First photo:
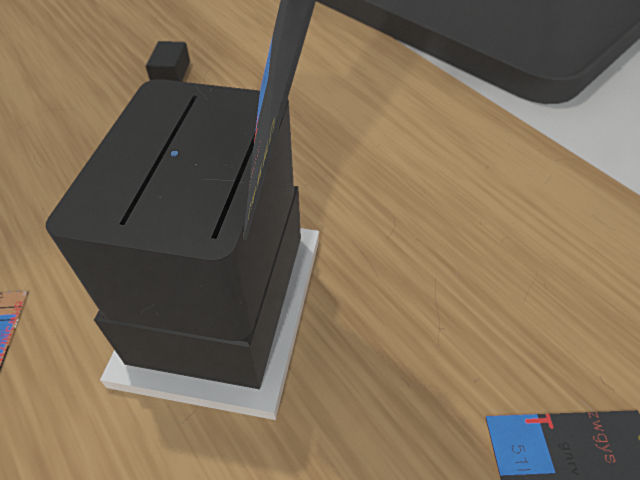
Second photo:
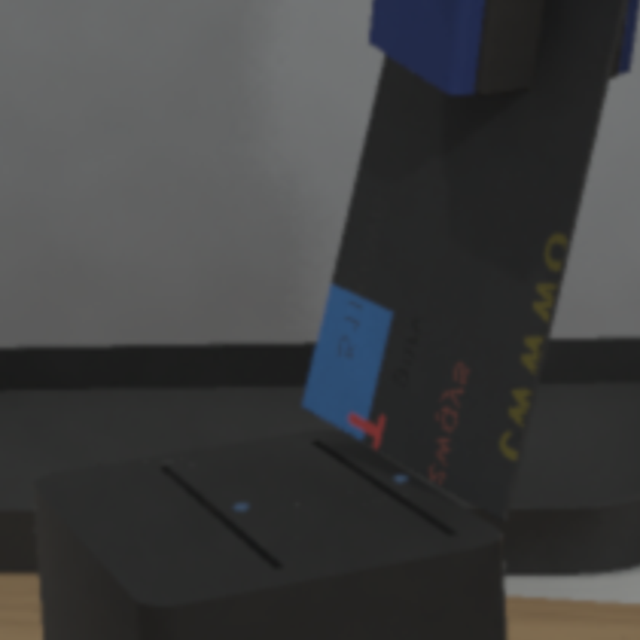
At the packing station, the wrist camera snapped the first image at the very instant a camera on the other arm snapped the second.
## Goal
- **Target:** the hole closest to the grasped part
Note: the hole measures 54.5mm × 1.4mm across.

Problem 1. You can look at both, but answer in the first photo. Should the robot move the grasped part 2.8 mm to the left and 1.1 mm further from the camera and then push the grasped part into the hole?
Not yet. Swing the grasped part's back end 14.3 degrees to the left and 8.9 degrees further from the camera, pivoting on its tip. Roll it 10.6 degrees clockwise, as seen from its back end. Then make that move, and push it straight in.
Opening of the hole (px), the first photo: (244,163)
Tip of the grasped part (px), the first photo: (254,156)
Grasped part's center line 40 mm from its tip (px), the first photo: (285,29)
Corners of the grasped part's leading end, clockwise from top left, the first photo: (259,92), (262,92), (246,235), (243,235)
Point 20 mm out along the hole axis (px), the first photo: (235,102)
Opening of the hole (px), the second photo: (378,484)
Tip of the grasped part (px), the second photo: (397,460)
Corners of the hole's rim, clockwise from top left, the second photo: (312,443), (320,442), (455,532), (446,533)
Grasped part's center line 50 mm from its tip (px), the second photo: (476,118)
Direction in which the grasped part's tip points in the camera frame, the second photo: [-0.23, 0.97, -0.02]
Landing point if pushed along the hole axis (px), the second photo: (398,480)
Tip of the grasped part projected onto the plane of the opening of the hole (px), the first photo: (255,164)

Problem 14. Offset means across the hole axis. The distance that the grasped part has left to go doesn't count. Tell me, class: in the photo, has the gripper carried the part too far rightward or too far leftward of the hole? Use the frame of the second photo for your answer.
It has carried it too far rightward.

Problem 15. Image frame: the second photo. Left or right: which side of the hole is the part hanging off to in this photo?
right

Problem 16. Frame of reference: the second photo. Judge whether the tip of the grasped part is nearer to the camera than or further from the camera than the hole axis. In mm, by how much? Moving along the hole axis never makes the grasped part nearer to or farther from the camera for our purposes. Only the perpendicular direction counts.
Further, 1.0 mm
